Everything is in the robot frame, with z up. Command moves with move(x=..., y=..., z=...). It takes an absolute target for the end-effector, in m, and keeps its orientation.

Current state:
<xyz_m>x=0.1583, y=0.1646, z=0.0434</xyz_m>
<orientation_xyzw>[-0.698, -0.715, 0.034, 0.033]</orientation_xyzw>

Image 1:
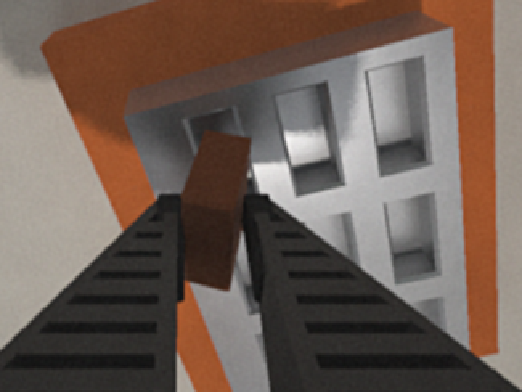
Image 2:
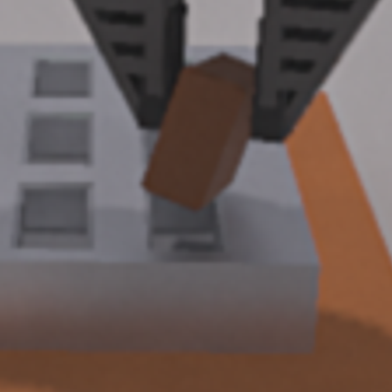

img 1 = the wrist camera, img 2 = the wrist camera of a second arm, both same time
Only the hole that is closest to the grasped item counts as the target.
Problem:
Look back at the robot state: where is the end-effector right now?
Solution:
x=0.1583, y=0.1646, z=0.0434
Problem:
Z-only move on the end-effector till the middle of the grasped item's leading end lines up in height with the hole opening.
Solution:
move(x=0.1583, y=0.1646, z=0.0377)
